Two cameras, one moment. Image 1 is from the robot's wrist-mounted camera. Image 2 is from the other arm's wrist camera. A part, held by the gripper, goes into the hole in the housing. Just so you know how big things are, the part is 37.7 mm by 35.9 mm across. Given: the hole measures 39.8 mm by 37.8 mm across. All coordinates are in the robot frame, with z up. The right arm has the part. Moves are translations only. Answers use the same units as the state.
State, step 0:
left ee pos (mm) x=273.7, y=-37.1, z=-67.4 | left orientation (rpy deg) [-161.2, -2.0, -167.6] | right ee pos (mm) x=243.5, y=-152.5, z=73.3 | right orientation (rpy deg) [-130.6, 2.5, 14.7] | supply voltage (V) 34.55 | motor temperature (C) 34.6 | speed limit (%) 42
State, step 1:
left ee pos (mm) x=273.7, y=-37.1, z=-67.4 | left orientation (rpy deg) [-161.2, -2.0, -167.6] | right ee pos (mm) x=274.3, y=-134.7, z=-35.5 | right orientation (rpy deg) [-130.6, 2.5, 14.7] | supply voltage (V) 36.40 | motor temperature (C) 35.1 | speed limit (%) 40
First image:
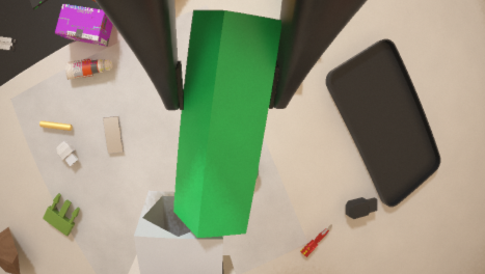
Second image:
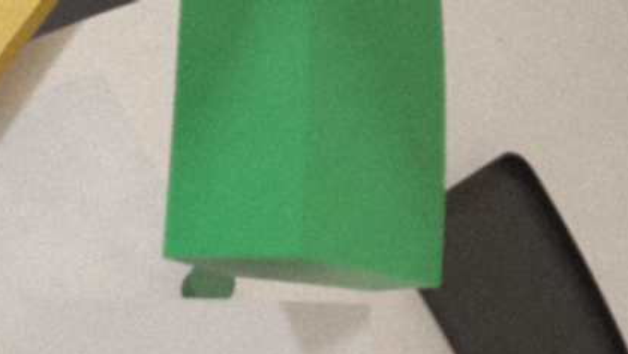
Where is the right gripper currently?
x=274.3, y=-134.7, z=-35.5
